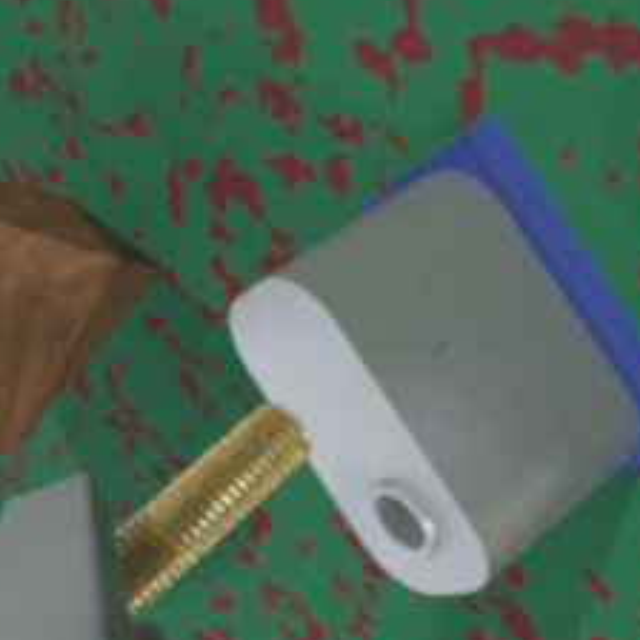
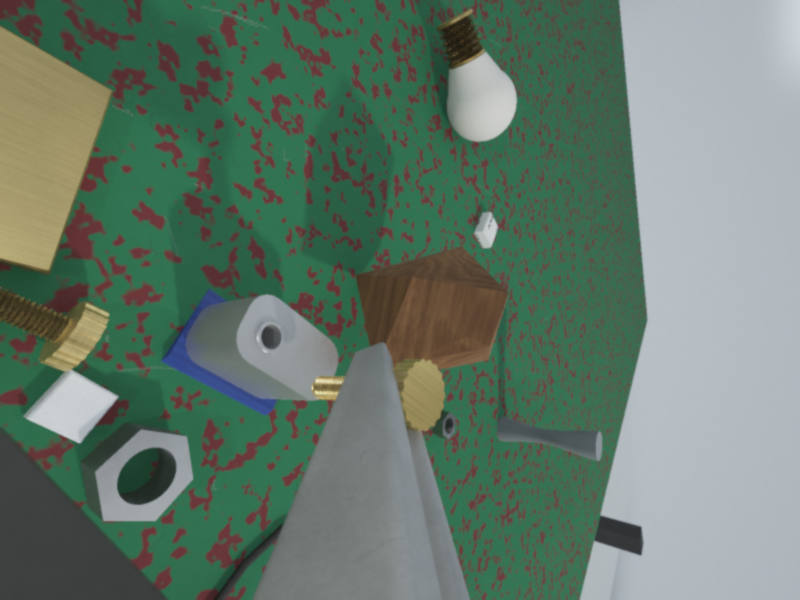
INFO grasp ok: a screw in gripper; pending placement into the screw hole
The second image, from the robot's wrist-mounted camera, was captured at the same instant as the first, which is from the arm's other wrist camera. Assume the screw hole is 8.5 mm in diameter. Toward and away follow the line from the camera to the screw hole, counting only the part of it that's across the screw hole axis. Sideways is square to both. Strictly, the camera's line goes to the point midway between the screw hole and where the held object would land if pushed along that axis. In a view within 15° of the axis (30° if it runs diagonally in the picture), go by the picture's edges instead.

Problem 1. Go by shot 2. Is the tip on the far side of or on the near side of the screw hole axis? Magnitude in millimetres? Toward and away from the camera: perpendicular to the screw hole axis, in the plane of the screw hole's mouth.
11.9 mm to the far side
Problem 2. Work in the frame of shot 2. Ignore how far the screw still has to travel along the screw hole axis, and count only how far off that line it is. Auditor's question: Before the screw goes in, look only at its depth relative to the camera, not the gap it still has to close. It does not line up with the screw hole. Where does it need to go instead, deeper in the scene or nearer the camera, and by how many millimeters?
Nearer the camera, 11.9 mm
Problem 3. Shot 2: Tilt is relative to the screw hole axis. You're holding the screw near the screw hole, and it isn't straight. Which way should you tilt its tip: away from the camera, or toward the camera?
toward
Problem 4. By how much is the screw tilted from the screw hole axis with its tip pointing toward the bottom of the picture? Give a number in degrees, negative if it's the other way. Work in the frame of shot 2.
-1.4
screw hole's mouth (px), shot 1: [399, 522]
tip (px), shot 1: [286, 429]
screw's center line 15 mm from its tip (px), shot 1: [198, 508]
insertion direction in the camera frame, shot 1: [0.77, -0.50, 0.39]
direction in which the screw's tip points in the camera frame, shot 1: [0.70, -0.55, 0.46]
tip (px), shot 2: [320, 387]
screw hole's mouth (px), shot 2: [271, 336]
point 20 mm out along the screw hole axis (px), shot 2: [312, 333]
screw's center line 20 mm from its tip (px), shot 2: [360, 390]
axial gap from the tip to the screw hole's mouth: 11.0 mm
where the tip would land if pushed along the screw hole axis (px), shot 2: [298, 386]
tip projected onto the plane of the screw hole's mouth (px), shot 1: [353, 380]
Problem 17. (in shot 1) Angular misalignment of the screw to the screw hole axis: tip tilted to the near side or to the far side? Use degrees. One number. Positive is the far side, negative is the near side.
3.2
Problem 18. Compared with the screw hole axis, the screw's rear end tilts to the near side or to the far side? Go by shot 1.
near side
